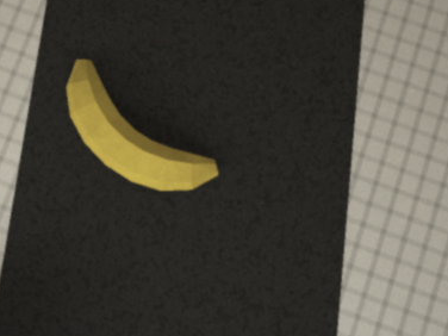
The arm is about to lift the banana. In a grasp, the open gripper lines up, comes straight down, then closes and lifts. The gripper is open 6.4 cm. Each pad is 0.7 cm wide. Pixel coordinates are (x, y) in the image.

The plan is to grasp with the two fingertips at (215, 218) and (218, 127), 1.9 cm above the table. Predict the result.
The fingers miss it, and close on air.
